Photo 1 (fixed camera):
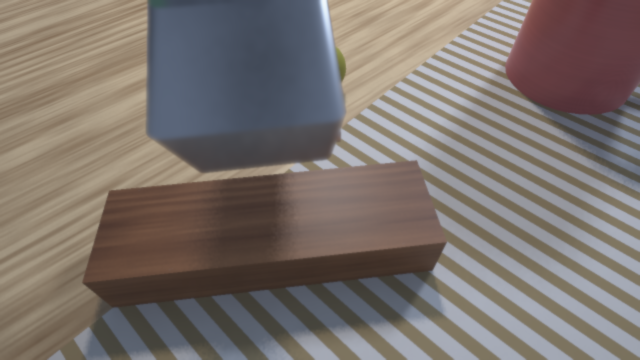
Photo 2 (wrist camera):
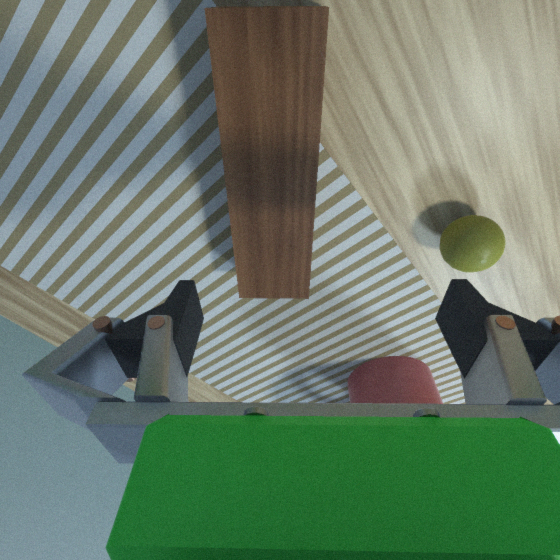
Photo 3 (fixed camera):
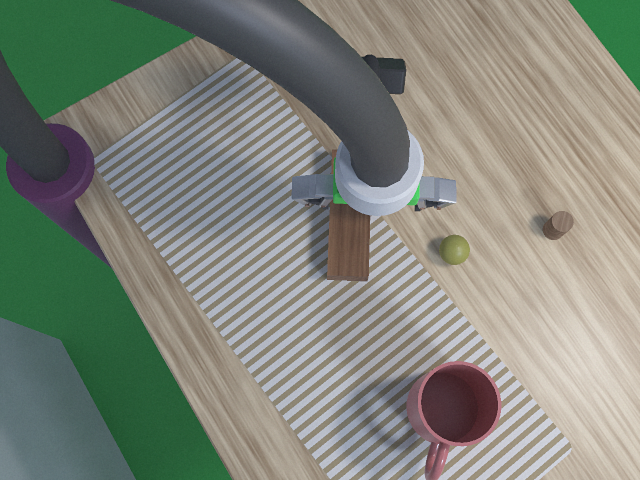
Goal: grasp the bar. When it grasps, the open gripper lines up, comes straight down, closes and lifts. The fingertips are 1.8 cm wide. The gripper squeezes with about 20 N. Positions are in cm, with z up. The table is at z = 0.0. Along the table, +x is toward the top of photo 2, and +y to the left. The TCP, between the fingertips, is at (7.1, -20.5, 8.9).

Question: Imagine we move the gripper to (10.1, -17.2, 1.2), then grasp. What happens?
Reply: It's held firmly, and lifts cleanly.

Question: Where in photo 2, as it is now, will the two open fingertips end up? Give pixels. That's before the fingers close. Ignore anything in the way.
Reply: (152, 136) and (329, 133)
